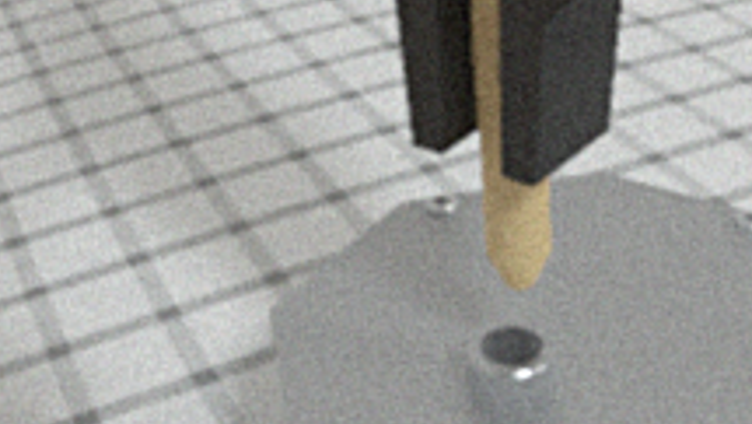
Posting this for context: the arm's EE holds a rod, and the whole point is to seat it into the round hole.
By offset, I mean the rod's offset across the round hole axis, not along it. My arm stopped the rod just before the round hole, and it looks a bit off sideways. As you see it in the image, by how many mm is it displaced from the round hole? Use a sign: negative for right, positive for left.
-1.7 mm
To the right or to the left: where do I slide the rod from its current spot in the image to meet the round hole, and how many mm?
To the left, 1.7 mm
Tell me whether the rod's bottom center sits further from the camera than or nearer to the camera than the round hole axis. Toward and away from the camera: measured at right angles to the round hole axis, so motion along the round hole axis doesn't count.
further
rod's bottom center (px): [519, 281]
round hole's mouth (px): [511, 345]
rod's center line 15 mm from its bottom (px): [516, 201]
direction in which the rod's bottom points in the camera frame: [0.01, 0.81, 0.59]
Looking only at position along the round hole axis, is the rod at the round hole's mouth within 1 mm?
no
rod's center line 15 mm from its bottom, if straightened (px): [517, 201]
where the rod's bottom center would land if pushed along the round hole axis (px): [520, 325]
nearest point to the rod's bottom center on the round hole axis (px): [509, 301]
